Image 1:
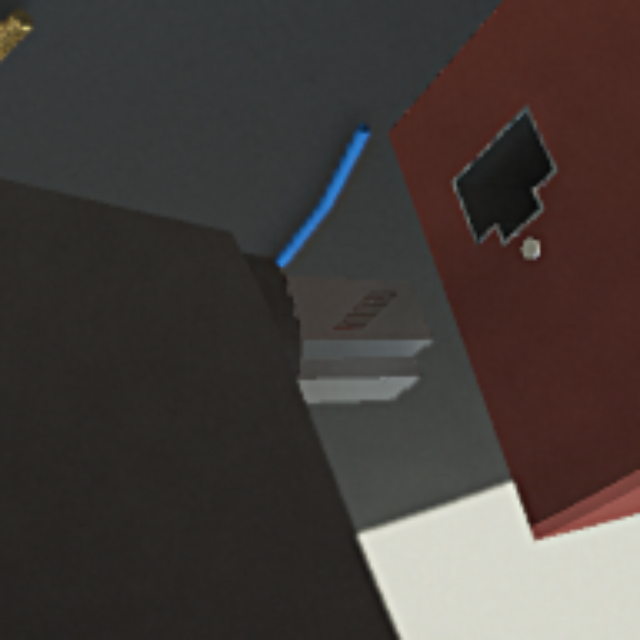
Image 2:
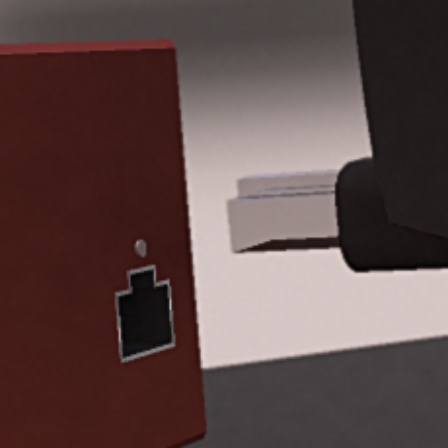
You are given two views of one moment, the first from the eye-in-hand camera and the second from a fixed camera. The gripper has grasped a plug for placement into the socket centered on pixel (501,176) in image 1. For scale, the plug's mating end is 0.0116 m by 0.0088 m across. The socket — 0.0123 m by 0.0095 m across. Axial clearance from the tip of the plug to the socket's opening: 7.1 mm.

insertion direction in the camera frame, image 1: [0.81, 0.15, 0.57]
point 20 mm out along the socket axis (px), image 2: [296, 315]
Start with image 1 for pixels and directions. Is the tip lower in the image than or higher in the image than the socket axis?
lower
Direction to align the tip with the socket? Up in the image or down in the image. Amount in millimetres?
up, 17.1 mm
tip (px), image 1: [392, 339]
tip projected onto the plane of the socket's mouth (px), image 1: [445, 339]
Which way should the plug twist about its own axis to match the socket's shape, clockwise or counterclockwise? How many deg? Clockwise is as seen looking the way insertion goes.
clockwise, 2 degrees
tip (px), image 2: [248, 220]
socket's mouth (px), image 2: [145, 320]
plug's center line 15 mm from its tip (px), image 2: [358, 214]
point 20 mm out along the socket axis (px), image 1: [336, 153]
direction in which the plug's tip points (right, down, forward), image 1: [0.81, 0.15, 0.57]
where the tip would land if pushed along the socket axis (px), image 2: [198, 223]
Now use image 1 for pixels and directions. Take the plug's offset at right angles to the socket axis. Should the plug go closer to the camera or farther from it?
Closer
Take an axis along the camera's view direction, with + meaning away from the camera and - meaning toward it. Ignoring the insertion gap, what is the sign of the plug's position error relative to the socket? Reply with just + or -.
+
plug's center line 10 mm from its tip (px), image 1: [308, 339]
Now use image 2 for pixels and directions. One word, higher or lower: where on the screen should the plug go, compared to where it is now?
lower
